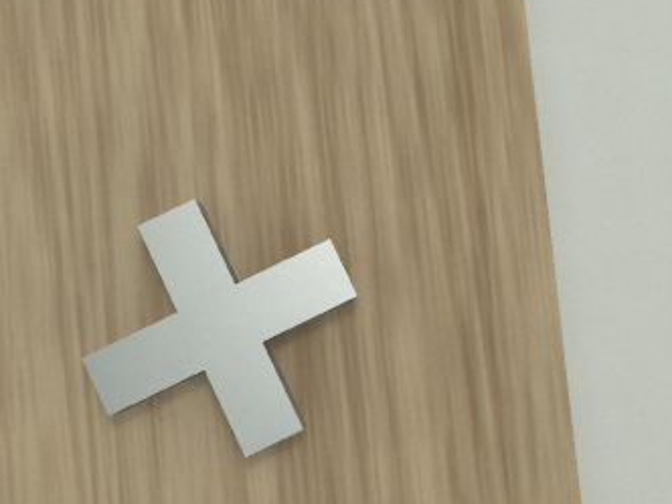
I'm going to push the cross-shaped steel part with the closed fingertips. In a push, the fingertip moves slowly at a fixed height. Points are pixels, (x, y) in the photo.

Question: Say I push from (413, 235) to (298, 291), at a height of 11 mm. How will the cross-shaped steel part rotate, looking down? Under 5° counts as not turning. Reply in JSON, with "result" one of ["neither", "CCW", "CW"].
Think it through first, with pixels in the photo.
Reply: In the photo, it goes mostly left.
The center of mass is at (223, 327).
The push's line passes through the center of mass.
Pushing left, through the center of mass, slides it with almost no turn.
Answer: {"result": "neither"}
